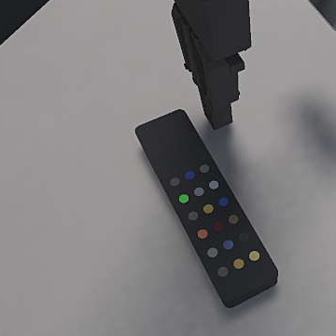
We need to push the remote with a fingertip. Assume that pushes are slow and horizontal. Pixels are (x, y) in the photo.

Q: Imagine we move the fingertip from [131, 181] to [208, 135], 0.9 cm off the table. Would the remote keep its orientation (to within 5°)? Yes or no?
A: No
